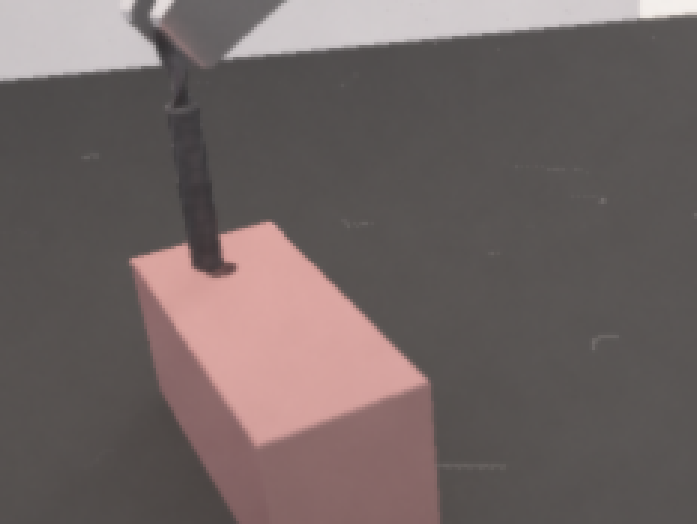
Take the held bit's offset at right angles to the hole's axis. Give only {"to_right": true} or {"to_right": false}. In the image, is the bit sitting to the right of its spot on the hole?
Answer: {"to_right": false}
